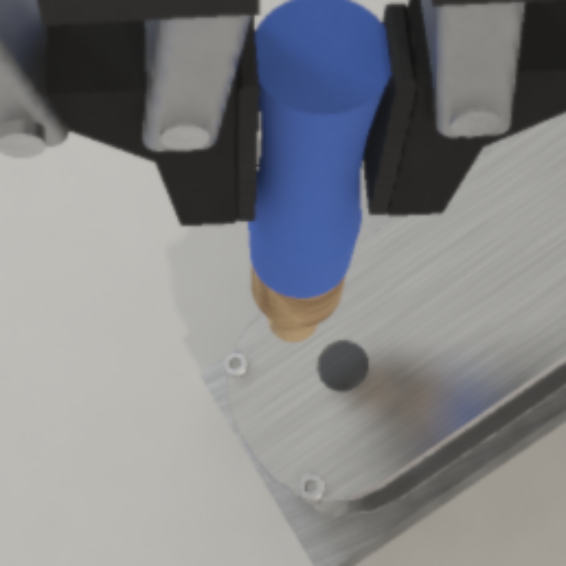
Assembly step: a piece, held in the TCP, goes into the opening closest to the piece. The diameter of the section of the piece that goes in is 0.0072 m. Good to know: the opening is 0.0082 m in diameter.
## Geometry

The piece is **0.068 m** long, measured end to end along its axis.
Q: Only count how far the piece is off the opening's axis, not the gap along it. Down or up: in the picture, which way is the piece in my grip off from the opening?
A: up

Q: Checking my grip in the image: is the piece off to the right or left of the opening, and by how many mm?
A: Left, 2.7 mm

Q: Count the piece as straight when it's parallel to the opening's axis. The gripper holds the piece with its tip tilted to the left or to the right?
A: The tip is tilted to the left.

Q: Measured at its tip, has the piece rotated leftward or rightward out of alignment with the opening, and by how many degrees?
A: Leftward, 18°

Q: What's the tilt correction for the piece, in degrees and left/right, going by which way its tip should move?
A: 18° right

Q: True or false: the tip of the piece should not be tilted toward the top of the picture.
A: False
